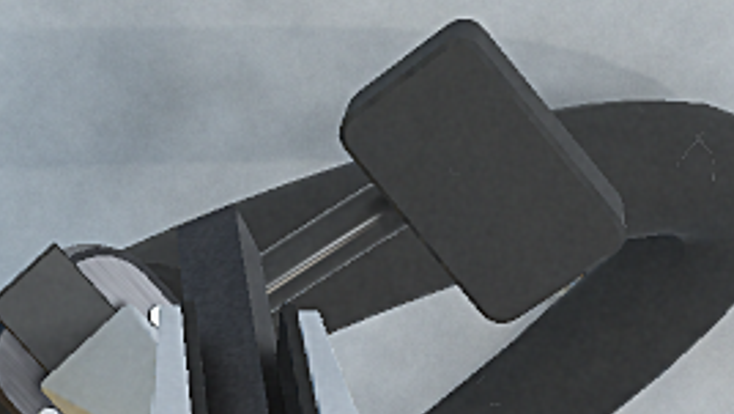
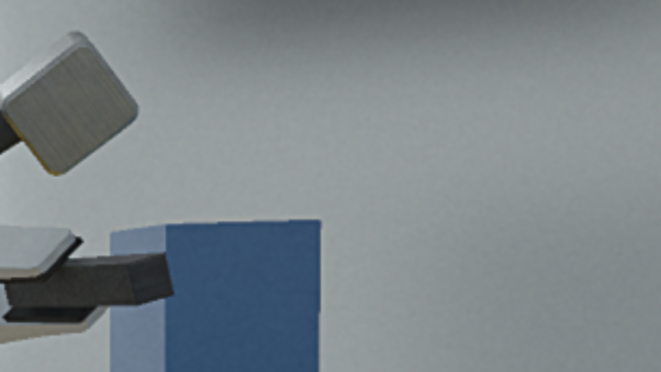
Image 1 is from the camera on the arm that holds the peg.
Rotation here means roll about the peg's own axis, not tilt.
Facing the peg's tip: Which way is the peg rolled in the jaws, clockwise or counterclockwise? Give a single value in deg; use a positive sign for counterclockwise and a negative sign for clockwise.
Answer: -29
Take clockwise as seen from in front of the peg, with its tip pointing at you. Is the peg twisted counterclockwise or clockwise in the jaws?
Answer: clockwise
